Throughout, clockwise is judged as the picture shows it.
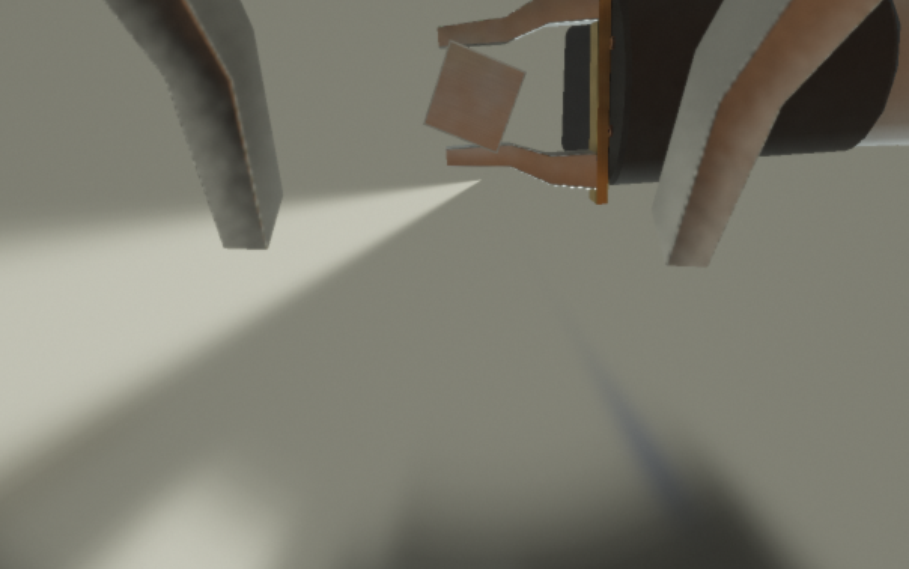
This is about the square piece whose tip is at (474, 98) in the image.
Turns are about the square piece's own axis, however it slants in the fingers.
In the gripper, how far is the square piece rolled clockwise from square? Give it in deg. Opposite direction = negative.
24
